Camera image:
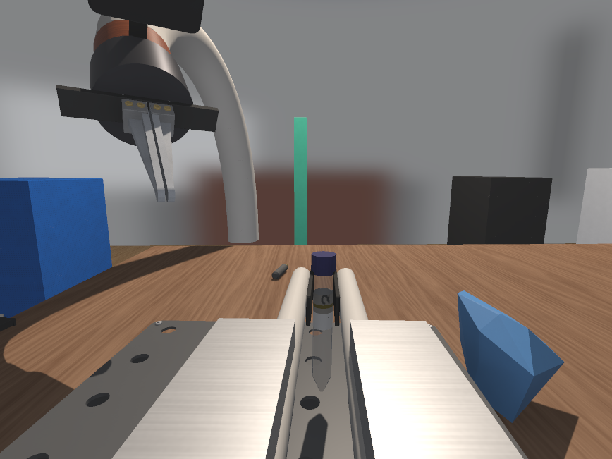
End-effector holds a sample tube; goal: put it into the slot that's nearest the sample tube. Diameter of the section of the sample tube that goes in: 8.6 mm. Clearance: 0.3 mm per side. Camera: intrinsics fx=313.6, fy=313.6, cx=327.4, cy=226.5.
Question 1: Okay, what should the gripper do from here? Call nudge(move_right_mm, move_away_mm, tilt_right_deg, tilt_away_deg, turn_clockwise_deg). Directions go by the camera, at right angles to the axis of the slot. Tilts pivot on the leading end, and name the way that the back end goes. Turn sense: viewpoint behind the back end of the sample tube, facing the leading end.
nudge(-5.2, 2.3, 0, -1, 0)
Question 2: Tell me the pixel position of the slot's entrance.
(310, 402)
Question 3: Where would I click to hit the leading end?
(321, 390)
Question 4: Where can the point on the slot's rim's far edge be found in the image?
(310, 395)
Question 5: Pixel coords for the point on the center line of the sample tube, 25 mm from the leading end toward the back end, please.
(322, 338)
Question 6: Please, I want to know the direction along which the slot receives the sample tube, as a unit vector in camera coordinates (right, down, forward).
[-0.01, 0.99, 0.17]
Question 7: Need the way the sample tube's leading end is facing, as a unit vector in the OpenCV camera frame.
[-0.02, 0.99, 0.15]
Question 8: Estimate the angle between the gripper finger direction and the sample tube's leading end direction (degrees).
90
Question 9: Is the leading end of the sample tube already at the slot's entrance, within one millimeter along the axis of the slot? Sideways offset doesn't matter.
no
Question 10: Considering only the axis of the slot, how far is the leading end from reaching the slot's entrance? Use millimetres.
8.0 mm
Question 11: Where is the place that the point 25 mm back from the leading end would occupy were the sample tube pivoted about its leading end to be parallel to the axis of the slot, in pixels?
(322, 339)
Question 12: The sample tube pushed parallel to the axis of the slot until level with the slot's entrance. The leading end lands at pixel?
(321, 405)
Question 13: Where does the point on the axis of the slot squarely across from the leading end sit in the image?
(310, 386)
